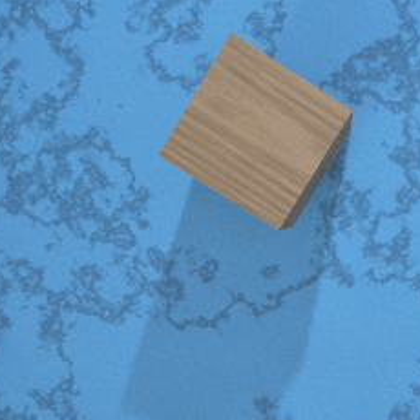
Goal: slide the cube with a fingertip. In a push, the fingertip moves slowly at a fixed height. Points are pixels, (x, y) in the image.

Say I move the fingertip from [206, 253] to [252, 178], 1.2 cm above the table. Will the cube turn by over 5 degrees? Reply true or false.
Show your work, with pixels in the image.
In the image, it goes mostly up.
The center of mass is at [265, 142]. Projected to the push's height, it's at [270, 147].
The push's line passes through the center of mass.
Pushing up, through the center of mass, slides it with almost no turn.
Answer: false
